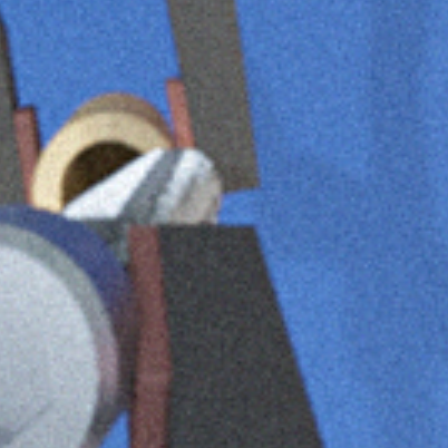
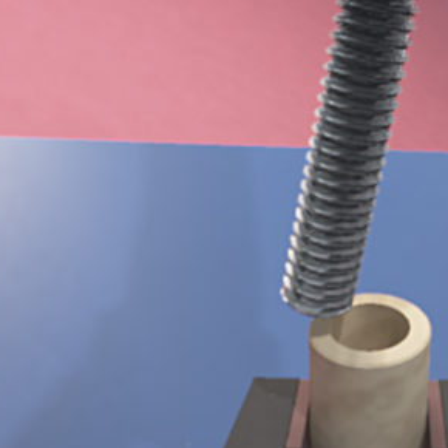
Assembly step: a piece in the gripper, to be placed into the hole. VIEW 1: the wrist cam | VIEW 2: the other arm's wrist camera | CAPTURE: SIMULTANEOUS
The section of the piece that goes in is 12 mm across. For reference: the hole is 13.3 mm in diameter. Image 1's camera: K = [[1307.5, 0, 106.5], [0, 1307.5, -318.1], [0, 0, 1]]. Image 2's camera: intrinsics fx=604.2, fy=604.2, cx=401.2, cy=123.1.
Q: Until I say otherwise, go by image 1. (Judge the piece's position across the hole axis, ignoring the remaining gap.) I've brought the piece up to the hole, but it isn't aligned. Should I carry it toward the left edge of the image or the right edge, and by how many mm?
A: The left edge, 8.6 mm

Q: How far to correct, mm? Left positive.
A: 8.6 mm

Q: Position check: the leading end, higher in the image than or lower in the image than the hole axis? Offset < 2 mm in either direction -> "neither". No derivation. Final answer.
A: neither

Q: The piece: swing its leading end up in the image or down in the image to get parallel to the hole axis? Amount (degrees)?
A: Down, 1 degree

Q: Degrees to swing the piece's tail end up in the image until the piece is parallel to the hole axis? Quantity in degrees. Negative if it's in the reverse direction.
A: 1
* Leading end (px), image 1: [176, 196]
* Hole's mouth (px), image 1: [109, 192]
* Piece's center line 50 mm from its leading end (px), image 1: [84, 278]
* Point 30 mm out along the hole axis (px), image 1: [101, 228]
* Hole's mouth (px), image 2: [369, 325]
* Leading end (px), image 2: [317, 298]
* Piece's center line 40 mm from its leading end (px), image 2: [367, 59]
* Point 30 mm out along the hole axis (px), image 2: [372, 149]
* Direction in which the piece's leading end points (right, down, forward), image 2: [-0.22, 0.94, 0.28]
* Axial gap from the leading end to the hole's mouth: 4.0 mm
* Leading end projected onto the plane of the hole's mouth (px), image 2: [318, 319]
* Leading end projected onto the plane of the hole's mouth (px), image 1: [175, 191]

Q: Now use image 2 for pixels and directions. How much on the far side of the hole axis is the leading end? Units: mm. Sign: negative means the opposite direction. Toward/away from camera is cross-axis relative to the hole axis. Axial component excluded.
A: 2.1

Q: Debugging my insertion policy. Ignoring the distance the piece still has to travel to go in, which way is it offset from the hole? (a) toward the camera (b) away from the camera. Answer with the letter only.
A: b
